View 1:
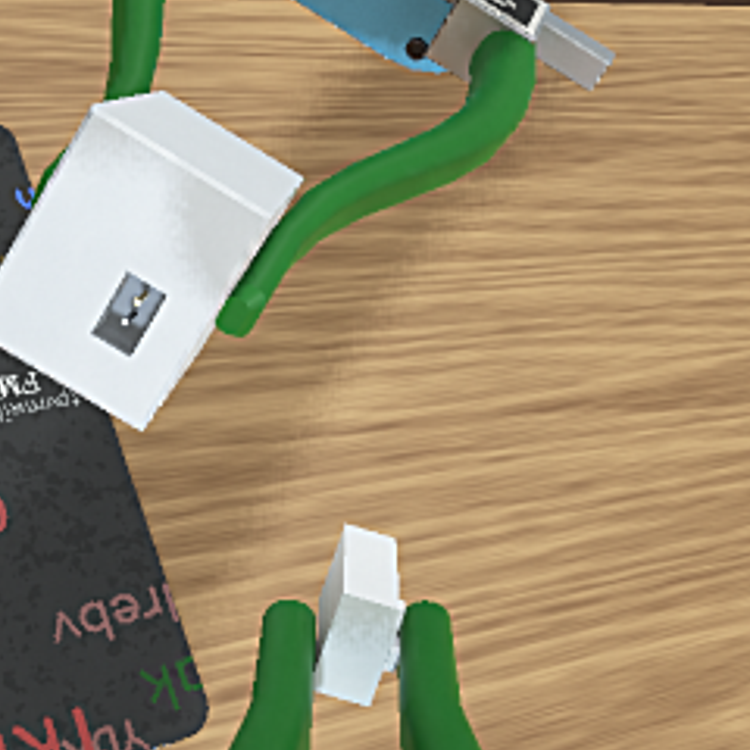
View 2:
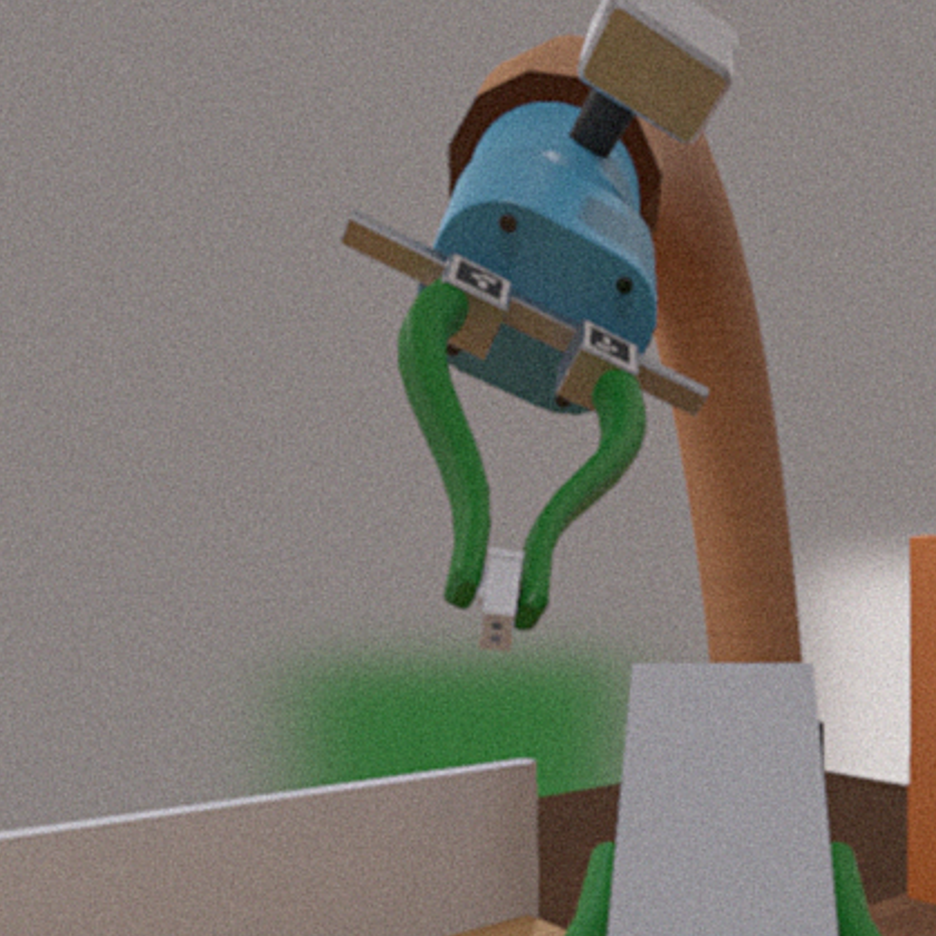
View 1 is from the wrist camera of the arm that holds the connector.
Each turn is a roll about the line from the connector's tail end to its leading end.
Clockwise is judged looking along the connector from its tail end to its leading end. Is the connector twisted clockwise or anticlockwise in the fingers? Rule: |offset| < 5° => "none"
clockwise
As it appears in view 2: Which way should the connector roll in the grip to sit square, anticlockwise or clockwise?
clockwise
